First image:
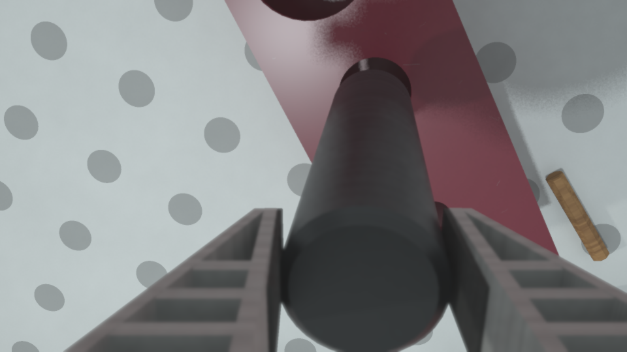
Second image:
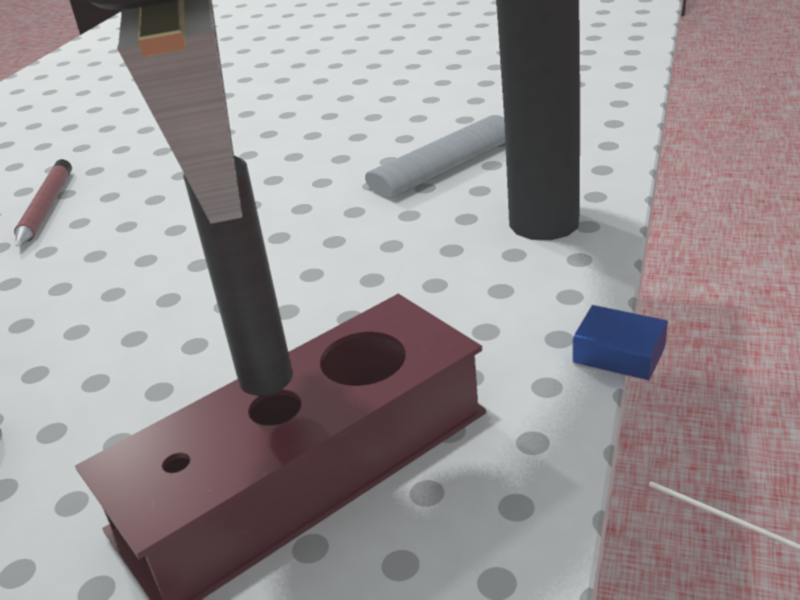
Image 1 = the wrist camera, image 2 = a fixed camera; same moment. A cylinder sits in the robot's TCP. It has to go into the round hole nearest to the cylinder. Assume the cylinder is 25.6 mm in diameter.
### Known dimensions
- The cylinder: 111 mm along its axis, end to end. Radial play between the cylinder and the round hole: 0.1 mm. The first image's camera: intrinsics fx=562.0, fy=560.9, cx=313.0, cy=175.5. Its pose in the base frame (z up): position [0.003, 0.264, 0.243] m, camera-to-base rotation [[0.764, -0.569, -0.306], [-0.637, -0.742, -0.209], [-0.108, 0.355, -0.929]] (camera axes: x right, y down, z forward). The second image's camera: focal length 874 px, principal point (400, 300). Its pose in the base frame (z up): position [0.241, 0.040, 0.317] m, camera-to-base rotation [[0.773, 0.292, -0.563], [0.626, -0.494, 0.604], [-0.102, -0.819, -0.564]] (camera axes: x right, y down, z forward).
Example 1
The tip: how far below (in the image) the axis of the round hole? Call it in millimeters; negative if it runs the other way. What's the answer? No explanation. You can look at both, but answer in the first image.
0.9

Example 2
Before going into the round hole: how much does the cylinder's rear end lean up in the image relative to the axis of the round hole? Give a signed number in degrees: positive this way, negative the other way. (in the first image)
0

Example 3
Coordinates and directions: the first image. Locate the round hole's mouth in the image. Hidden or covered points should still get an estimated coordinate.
(374, 94)

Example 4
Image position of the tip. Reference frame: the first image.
(371, 107)

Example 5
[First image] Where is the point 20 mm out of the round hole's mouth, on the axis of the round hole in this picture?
(374, 107)

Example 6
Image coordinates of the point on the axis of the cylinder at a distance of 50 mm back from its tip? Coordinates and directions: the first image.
(369, 156)

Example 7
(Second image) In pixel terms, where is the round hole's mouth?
(274, 407)

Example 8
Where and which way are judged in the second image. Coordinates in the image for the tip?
(266, 380)

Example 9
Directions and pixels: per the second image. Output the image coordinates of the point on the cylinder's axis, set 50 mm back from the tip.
(245, 292)

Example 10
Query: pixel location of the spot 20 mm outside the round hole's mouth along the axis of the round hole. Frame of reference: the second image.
(267, 374)

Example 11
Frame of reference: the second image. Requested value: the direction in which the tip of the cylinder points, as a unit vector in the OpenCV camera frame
[0.10, 0.82, 0.56]

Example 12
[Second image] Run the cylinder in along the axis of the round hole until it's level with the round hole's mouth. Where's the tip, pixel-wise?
(273, 406)

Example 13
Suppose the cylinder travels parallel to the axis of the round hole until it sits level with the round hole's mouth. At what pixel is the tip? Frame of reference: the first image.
(372, 96)
